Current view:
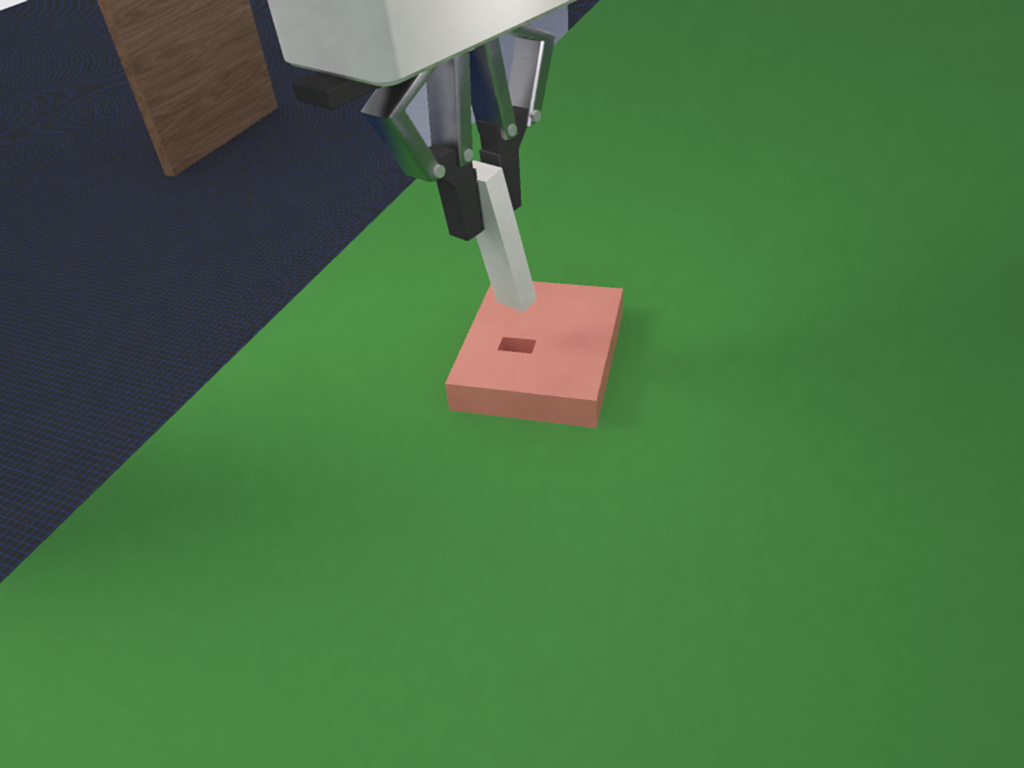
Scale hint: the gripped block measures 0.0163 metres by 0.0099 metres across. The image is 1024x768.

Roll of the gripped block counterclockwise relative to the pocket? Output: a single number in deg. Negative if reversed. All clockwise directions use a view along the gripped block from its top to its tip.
-27.0
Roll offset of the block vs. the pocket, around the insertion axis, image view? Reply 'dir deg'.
cw 27.0
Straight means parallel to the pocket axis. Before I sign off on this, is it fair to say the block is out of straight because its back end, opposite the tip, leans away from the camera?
No
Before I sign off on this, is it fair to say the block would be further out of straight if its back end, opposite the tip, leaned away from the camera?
No
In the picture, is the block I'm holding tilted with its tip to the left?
No
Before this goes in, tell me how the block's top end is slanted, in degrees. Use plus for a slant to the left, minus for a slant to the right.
+9.3°
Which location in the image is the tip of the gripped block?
[516, 300]
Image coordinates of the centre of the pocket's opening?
[517, 345]
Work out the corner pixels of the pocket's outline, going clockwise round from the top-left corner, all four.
[502, 336], [536, 340], [531, 353], [497, 350]
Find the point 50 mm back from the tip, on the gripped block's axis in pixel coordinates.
[490, 210]
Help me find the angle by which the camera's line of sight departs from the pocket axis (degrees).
51.7°
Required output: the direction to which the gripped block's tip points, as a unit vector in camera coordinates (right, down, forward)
[0.22, 0.66, 0.71]
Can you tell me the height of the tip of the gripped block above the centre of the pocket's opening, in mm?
26 mm
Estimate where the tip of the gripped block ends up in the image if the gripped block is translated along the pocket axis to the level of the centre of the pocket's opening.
[520, 345]
